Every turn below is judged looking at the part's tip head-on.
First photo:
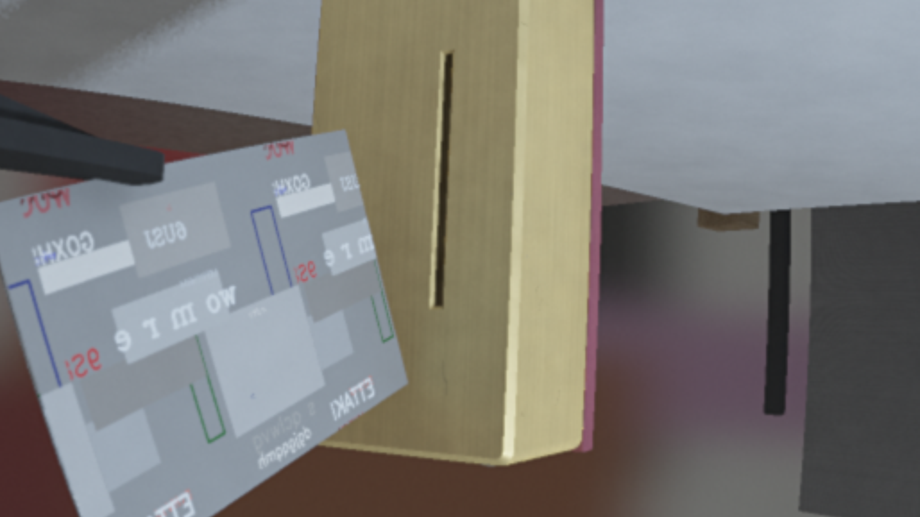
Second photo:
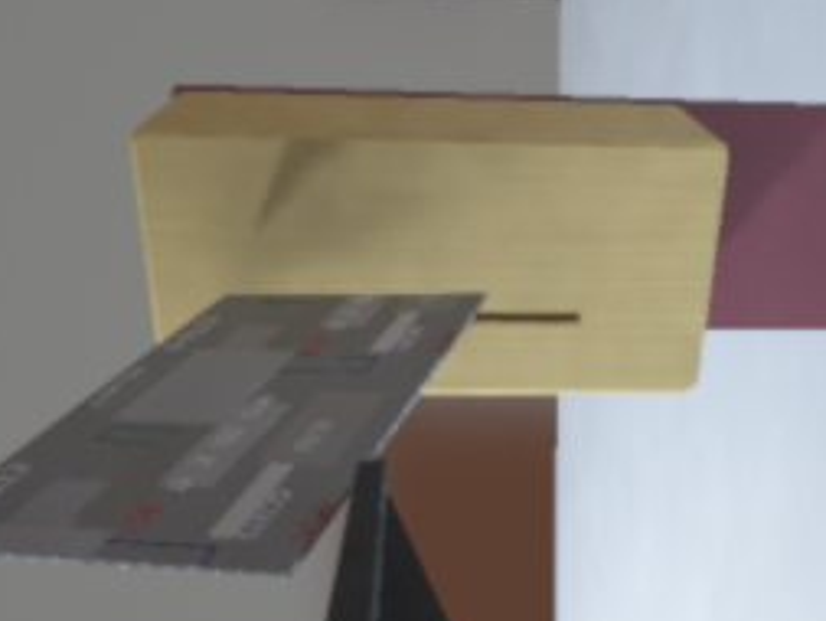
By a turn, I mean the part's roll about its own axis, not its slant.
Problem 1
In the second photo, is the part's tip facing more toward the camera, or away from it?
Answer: away
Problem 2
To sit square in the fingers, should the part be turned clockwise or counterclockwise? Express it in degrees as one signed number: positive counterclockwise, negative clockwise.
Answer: 5
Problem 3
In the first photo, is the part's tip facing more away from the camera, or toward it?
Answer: away
